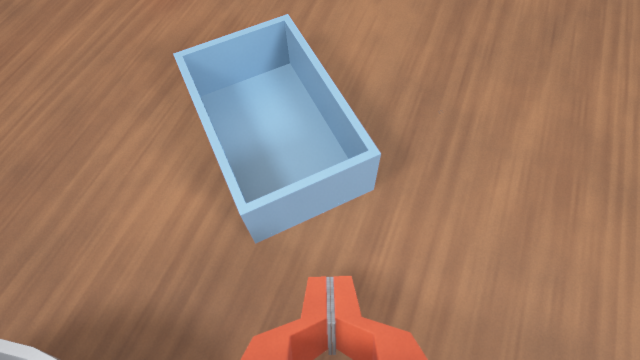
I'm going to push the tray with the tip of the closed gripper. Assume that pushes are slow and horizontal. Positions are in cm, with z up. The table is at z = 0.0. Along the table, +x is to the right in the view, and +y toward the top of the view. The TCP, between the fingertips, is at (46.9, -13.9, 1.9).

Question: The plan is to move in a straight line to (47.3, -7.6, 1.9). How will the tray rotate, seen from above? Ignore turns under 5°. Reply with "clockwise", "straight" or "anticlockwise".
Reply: anticlockwise

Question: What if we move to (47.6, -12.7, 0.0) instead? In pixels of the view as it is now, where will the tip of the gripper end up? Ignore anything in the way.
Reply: (344, 273)

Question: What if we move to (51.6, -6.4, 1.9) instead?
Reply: (419, 139)

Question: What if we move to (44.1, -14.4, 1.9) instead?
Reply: (262, 303)

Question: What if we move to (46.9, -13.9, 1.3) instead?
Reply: (330, 294)

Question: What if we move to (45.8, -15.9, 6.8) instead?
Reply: (287, 324)
